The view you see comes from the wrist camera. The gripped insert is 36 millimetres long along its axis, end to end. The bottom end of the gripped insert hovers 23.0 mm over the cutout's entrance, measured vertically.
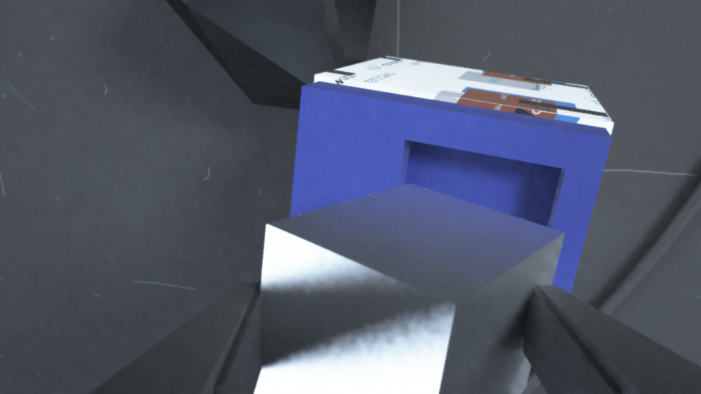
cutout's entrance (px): (468, 227)
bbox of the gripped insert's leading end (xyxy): [387, 183, 565, 388]
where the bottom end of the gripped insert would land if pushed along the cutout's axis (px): (478, 237)
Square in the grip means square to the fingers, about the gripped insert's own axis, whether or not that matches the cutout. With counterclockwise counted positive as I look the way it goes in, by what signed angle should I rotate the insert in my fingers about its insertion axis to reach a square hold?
9°
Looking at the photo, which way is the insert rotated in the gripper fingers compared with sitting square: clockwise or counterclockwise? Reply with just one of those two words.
clockwise
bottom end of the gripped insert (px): (465, 282)
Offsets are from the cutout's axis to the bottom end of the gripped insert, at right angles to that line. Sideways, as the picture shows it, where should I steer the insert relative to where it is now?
Further left
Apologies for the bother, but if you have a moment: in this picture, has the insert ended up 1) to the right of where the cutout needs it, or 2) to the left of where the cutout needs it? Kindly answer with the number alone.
1
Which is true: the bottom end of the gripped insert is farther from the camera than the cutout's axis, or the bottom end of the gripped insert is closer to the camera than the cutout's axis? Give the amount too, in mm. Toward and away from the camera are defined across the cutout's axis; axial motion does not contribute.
farther, 1.4 mm
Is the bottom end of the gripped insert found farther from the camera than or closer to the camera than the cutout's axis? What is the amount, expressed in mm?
farther, 1.4 mm
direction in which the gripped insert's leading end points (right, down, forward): [0.60, -0.17, 0.78]
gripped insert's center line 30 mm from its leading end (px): (365, 344)
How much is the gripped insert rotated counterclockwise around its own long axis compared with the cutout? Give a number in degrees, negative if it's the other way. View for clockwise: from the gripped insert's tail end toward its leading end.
0
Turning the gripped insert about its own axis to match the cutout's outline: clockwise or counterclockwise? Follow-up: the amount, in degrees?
0°
